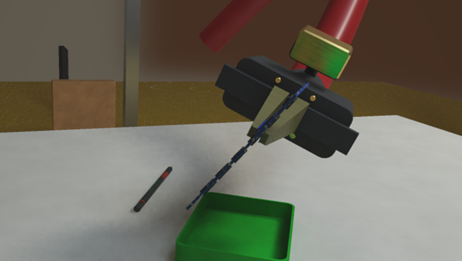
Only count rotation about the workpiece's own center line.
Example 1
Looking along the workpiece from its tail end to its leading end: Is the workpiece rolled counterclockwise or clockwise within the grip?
counterclockwise
